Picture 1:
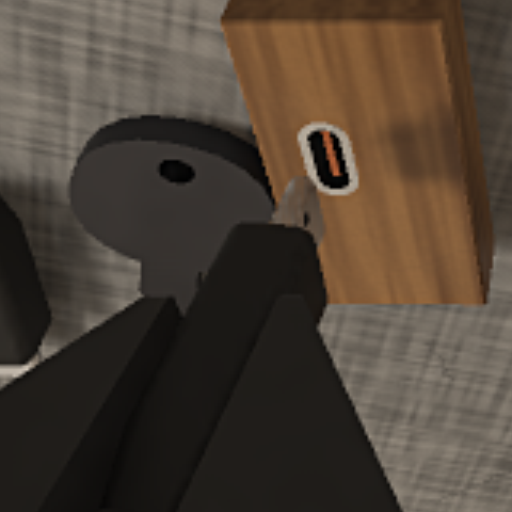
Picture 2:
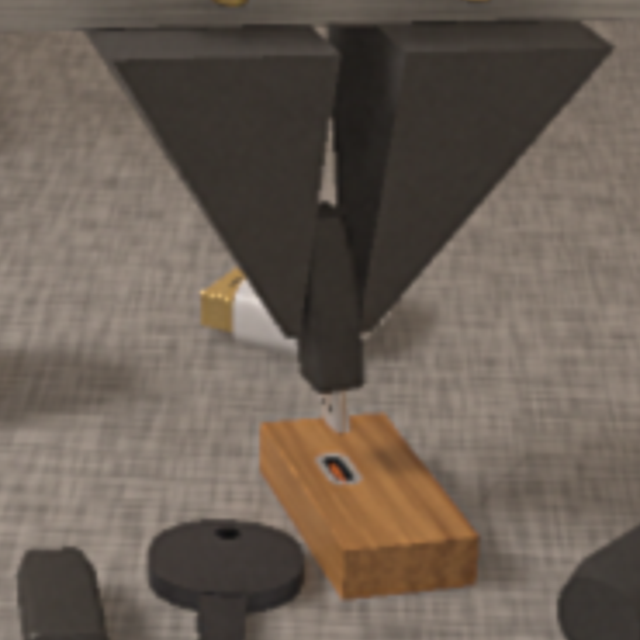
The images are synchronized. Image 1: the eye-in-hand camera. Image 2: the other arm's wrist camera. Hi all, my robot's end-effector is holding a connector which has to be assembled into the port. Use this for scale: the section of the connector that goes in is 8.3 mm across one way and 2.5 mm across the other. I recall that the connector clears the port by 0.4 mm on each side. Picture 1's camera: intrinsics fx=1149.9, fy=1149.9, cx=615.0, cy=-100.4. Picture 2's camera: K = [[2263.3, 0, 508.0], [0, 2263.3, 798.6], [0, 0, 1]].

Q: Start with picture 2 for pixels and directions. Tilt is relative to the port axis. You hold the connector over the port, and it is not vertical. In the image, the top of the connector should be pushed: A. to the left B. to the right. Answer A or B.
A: B

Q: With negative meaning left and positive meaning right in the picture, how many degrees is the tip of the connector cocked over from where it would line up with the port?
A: 7°

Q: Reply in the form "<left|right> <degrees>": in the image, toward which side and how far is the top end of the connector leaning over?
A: left 7

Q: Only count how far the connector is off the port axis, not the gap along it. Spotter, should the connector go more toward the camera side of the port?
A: Yes

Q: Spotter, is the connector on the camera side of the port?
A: No

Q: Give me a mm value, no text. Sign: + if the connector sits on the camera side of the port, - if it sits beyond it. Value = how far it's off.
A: -1.3

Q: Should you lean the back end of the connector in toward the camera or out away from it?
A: toward

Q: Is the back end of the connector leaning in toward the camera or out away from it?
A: away
